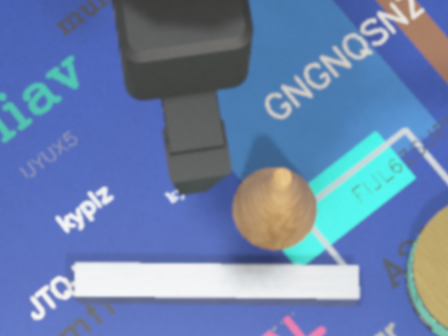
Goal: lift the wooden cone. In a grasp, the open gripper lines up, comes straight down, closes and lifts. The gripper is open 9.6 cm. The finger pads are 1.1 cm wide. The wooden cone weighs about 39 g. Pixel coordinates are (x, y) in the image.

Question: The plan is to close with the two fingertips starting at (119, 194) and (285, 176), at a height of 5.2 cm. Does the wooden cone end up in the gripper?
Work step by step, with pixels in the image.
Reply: Way in: a finger hits the wooden cone at (290, 173).
Answer: No
